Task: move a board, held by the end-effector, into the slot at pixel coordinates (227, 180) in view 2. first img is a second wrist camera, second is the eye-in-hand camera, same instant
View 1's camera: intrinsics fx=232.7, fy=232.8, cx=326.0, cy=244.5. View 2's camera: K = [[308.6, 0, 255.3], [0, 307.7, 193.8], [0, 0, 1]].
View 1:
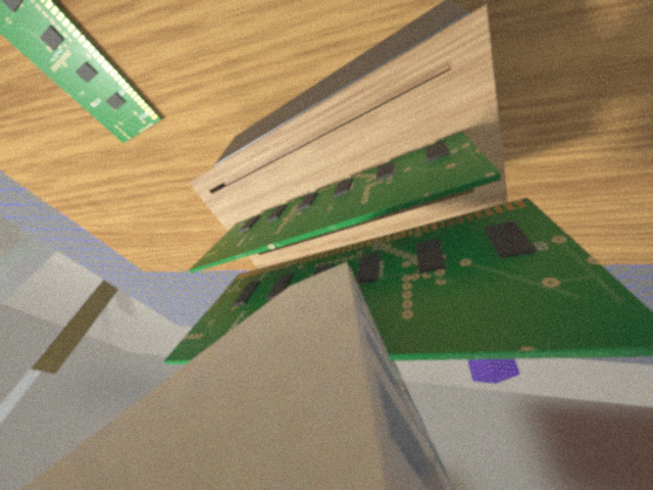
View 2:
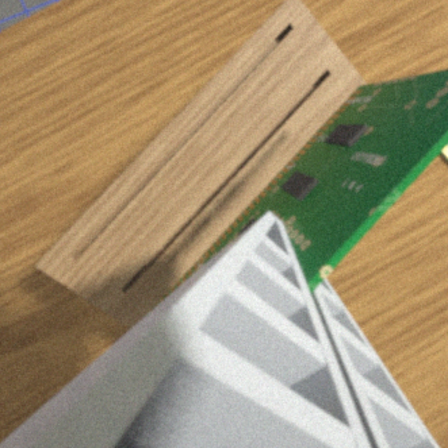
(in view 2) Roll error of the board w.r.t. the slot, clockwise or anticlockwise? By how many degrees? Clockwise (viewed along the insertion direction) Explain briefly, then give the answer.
Across its leading end, its midline runs from (110, 357) to (354, 95)
Matched to the slot, that would run from (110, 357) to (354, 95)
So it's rolled about 0°
Answer: 0 degrees

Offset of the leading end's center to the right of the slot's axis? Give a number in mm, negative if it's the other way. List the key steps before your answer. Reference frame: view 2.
Leading end at (233, 225), slot at (227, 180)
Gap along the axis ≈ 21.7 mm
Pushed straight in, it lands at (223, 206)
Its miss has a component of 4.3 px to the left
Scale that way ≈ 3.16 px/mm
Offset = 4.3 / 3.16 = 1.4 mm
Answer: -1.4

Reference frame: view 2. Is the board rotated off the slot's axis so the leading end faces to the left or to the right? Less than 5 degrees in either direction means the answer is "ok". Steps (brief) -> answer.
Leading end at (233, 225)
10 mm back along its center line: (242, 239)
If it were straight, that would be at (240, 238)
The difference has a component of 1.9 px to the right
At about 4.5 px/mm, that's 1.9 / 4.5 = 0.4 mm
Its back end leans asin(0.4 / 10) = 2° that way, so its leading end points to the left
Answer: ok

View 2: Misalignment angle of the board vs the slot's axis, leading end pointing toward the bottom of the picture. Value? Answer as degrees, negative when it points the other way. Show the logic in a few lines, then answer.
Leading end at (233, 225)
10 mm back along its center line: (242, 239)
If it were straight, that would be at (240, 238)
The difference has a component of 1.8 px toward the bottom of the picture
At about 4.33 px/mm, that's 1.8 / 4.33 = 0.4 mm
Its back end leans asin(0.4 / 10) = 2° that way, so its leading end points toward the top of the picture
Answer: -2

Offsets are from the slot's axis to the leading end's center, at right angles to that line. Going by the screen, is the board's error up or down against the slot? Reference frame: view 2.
The error is down on the screen.

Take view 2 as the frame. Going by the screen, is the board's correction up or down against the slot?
The correction is up on the screen.
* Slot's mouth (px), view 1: (342, 228)
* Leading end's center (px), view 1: (342, 248)
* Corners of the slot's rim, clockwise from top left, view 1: (259, 251), (465, 188), (466, 194), (262, 254)
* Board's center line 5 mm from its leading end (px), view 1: (339, 257)
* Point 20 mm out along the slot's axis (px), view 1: (331, 260)
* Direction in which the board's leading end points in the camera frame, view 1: [0.26, -0.55, 0.79]
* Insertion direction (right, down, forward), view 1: [0.23, -0.60, 0.77]
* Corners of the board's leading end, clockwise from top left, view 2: (352, 92), (355, 97), (113, 359), (108, 356)
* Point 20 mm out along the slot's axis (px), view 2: (237, 192)
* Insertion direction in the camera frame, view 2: [-0.22, -0.19, 0.96]
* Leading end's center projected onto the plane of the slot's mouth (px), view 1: (352, 214)
